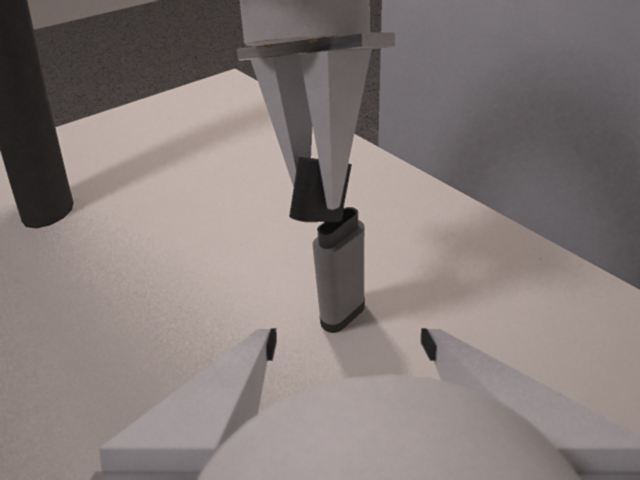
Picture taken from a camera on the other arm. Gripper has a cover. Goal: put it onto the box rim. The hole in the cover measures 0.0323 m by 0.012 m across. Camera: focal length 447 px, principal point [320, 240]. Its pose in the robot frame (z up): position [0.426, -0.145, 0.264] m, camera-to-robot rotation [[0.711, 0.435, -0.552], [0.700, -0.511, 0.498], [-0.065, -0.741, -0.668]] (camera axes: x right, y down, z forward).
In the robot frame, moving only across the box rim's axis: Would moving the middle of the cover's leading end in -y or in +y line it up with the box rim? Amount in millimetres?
17.6 mm +y
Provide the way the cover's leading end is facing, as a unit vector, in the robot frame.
[0.15, -0.48, -0.86]
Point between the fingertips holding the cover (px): [318, 204]
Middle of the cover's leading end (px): [315, 218]
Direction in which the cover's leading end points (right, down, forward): [-0.17, 0.95, 0.25]
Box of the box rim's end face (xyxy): [317, 206, 358, 234]
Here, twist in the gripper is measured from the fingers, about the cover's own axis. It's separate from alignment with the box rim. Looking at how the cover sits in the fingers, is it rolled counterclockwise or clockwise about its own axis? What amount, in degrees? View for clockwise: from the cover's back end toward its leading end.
0°
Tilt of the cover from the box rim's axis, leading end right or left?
Left
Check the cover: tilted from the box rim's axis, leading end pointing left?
Yes
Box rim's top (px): [338, 220]
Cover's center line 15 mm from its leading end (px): [320, 192]
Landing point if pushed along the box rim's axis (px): [317, 234]
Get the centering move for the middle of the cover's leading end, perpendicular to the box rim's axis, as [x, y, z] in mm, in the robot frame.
[0.3, 17.6, 0.0]
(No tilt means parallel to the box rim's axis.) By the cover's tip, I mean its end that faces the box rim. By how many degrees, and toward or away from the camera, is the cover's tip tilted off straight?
27 degrees, toward the camera.
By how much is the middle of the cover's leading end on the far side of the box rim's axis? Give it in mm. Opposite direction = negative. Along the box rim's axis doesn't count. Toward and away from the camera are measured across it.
-11.9
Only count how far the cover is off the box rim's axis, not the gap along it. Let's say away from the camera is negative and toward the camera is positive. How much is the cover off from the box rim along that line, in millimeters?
+11.9 mm
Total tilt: 30°
